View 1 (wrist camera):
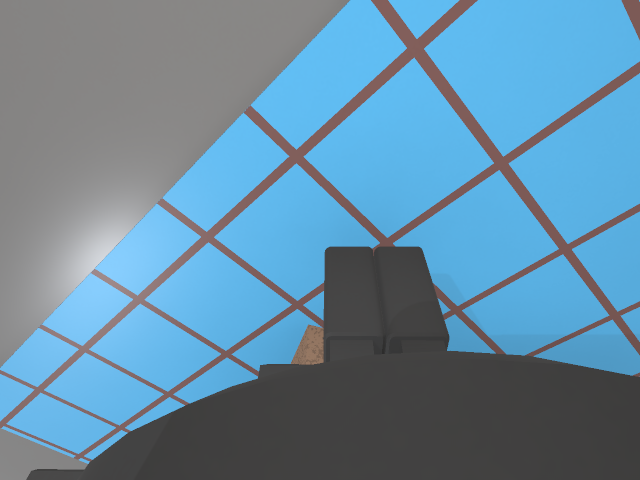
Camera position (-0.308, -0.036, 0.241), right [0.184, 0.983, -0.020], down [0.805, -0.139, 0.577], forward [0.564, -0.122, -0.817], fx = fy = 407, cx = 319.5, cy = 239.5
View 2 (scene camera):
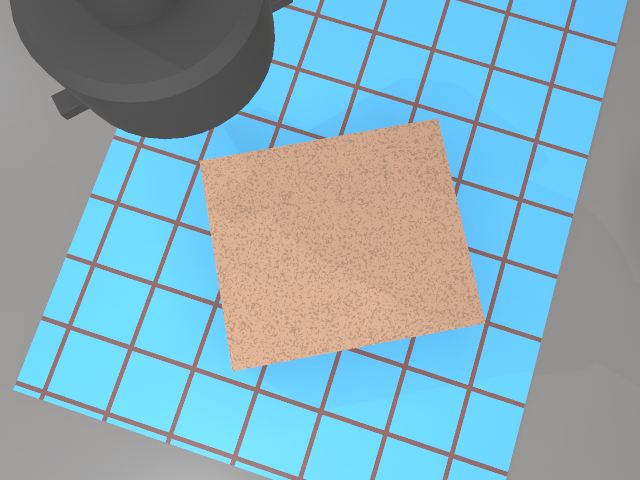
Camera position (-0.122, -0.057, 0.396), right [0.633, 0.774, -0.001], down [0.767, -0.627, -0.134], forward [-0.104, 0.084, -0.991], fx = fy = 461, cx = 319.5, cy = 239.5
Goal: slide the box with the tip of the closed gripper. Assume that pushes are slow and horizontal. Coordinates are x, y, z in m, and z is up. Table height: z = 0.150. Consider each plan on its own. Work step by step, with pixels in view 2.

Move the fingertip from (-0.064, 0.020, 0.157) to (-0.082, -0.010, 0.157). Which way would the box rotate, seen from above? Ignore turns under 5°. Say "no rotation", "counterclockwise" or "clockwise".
Center of mass: (338, 243)
Path: (507, 293) to (438, 303)
Looking along the push, its line passes 0.038 m left of the center of mass.
Pushing on the left turns it clockwise.
Answer: clockwise

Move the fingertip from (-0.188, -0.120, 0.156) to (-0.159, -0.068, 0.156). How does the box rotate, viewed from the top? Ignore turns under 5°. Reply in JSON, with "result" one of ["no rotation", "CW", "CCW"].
Center of mass: (338, 243)
Path: (144, 279) to (258, 260)
Looking along the push, its line passes 0.001 m right of the center of mass.
That leaves almost no lever to turn it.
Answer: {"result": "no rotation"}
